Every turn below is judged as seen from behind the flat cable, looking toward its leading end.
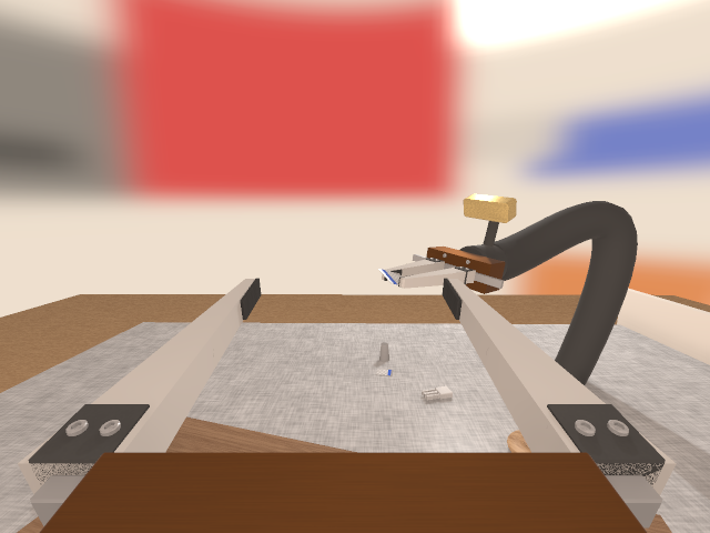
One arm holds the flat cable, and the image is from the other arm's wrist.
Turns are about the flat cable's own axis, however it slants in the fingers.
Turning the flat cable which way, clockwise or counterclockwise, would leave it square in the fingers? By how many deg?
clockwise, 23 degrees

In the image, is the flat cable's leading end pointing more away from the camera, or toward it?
toward

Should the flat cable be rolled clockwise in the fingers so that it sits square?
yes
